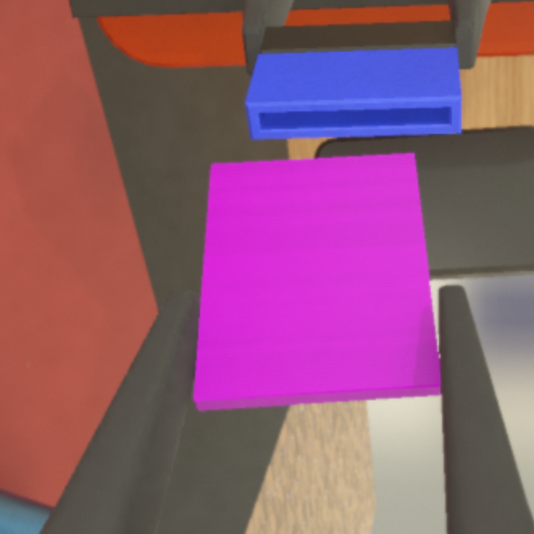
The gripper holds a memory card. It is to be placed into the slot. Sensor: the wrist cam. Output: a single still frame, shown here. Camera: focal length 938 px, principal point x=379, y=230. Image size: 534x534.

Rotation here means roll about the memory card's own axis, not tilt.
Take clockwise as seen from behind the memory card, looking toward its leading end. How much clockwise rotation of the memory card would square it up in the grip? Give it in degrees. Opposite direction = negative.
-2

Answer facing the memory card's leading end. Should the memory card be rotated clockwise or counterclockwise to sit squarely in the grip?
Clockwise
